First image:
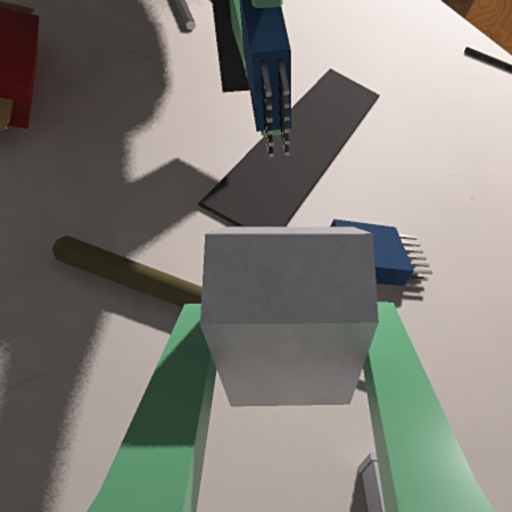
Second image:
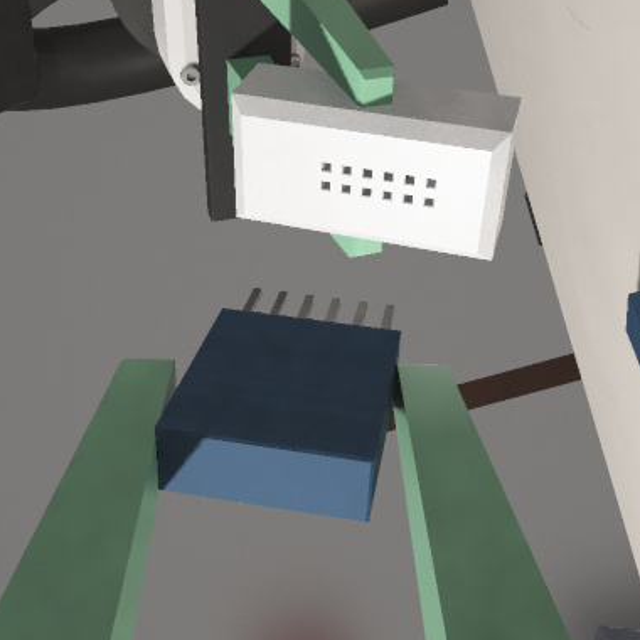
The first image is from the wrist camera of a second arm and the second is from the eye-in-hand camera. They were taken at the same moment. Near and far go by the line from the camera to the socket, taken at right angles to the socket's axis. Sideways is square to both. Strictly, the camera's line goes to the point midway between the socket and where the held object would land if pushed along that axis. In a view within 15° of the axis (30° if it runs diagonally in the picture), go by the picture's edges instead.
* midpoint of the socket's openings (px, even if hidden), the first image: x=287, y=291
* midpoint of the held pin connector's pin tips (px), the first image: x=278, y=125
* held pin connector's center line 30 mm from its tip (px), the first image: x=260, y=29
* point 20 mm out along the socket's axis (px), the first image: x=286, y=196
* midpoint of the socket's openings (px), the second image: x=377, y=184
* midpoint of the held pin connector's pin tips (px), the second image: x=322, y=311
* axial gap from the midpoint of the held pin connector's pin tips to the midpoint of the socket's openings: 37.9 mm
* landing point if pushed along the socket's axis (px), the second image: x=387, y=177
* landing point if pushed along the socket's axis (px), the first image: x=278, y=294

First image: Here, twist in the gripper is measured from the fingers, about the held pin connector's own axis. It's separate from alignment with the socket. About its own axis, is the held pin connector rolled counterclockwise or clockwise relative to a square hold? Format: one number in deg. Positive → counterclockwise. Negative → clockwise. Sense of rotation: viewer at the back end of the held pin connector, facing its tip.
-1

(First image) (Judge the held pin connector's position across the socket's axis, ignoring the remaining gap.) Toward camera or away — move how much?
1.6 mm toward the camera.

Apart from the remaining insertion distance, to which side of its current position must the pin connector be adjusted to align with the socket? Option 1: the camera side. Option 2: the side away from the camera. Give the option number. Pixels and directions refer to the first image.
1

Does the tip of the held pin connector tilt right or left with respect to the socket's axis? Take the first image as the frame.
right

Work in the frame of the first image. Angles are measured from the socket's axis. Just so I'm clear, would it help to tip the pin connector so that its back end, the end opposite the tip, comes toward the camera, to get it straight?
Yes

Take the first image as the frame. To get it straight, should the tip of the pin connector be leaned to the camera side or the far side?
Lean it 6° to the far side.
